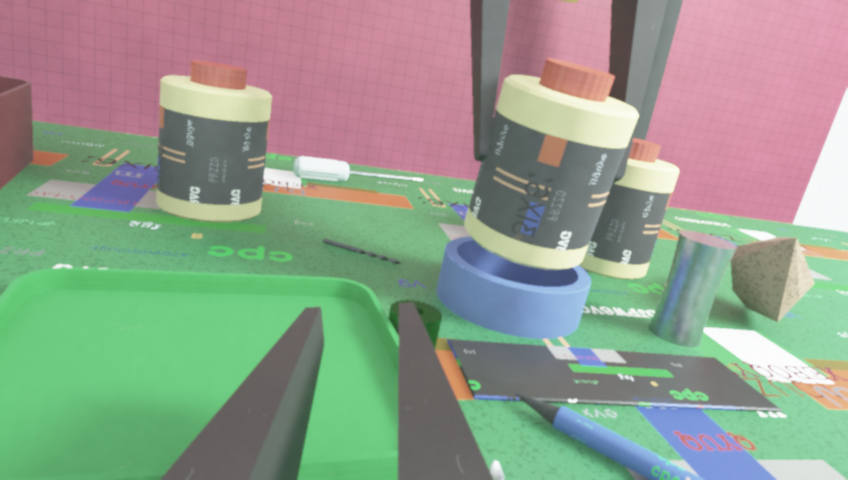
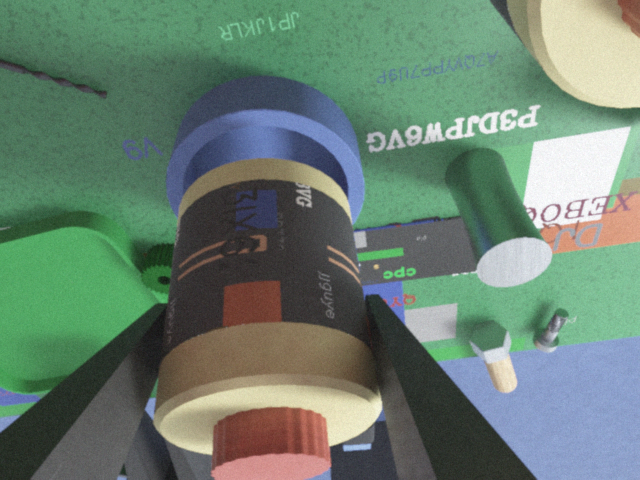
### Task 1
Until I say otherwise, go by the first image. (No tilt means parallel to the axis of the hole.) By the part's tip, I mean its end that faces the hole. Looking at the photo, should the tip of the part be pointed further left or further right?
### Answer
It should be pointed further right.
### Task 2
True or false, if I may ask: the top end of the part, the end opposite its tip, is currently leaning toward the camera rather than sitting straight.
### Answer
True
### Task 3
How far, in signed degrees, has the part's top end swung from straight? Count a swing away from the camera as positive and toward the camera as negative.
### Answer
-5.6°
